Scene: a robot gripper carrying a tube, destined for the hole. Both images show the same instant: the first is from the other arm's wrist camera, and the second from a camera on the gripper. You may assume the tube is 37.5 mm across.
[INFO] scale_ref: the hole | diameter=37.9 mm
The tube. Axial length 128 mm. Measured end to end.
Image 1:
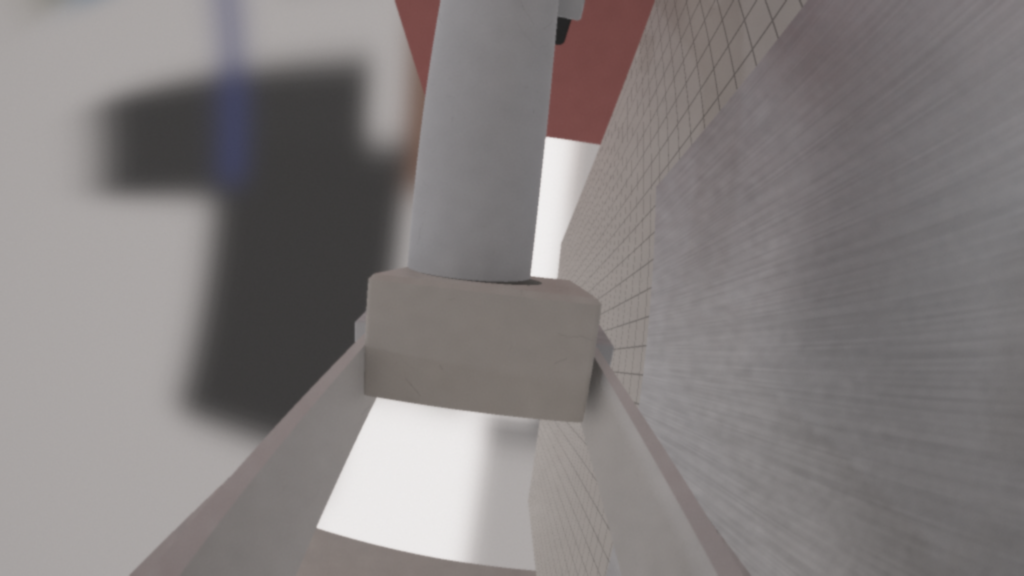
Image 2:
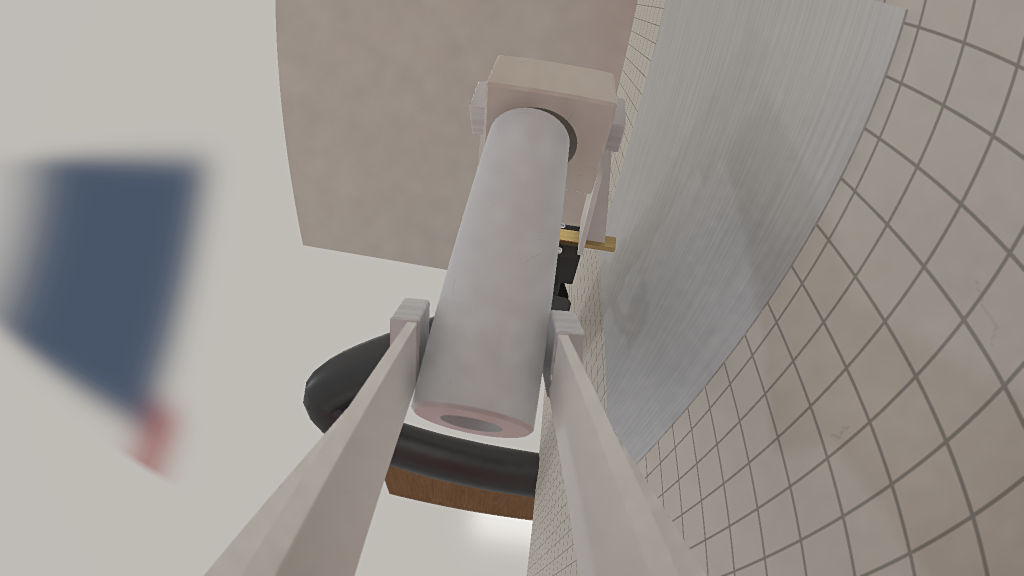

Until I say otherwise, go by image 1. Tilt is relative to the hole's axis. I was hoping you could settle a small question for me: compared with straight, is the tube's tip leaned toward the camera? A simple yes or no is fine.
No
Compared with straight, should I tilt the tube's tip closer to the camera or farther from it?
Closer to the camera.
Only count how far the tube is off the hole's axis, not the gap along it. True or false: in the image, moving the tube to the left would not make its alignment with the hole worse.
False
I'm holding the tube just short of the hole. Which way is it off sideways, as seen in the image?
Left.
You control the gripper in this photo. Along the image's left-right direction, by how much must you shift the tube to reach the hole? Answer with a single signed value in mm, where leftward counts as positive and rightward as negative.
-3.4 mm
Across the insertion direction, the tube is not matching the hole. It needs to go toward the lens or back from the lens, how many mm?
Toward the lens, 1.1 mm.
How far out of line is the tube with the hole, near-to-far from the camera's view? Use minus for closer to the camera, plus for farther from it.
+1.1 mm
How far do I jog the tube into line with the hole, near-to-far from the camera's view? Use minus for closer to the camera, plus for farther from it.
-1.1 mm
